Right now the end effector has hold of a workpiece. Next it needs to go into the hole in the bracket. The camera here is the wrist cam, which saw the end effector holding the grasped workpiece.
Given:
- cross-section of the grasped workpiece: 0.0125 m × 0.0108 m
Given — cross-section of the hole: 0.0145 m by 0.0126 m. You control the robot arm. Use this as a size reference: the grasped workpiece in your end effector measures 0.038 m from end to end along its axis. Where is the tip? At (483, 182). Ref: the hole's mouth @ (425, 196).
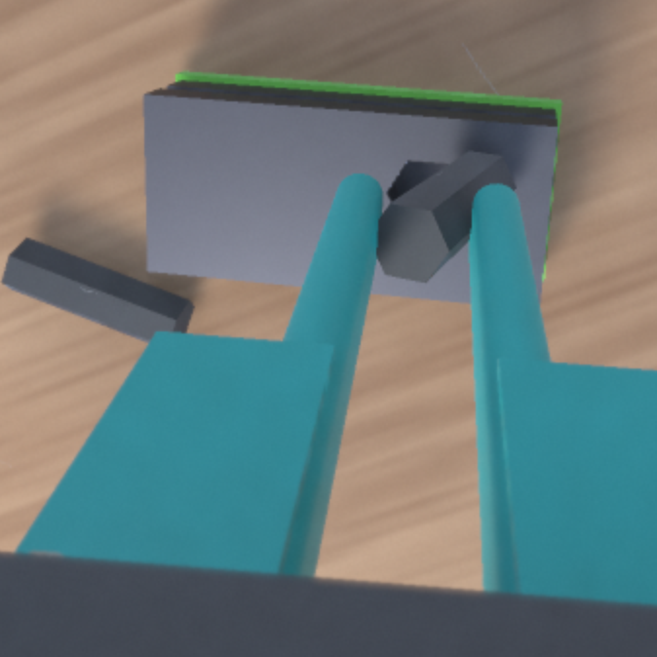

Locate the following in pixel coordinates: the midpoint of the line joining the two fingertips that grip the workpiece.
(426, 220)
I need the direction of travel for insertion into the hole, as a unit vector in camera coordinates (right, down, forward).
[0.12, -0.26, 0.96]
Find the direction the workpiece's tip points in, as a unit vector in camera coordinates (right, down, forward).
[0.35, -0.24, 0.91]
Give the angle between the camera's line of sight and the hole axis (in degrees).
17°
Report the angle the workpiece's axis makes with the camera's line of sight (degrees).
21°
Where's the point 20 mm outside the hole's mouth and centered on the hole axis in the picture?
(411, 228)
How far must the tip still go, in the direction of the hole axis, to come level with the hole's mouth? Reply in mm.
1.6 mm
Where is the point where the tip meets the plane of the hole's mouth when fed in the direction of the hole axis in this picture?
(483, 180)
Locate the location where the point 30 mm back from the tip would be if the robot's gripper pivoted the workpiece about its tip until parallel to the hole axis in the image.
(472, 232)
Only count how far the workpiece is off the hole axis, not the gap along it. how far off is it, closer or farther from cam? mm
closer, 6.2 mm
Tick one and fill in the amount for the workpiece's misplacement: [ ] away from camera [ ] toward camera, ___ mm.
Toward camera, 6.2 mm
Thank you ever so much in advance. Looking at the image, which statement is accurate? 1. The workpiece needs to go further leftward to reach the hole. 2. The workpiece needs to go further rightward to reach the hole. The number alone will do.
1
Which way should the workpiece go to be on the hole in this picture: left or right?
left
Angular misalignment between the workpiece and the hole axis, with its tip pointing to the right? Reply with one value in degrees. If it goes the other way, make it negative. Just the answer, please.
13
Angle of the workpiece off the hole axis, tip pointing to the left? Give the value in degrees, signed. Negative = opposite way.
-13
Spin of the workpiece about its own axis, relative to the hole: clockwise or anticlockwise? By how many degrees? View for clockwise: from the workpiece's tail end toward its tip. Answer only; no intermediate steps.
clockwise, 1°
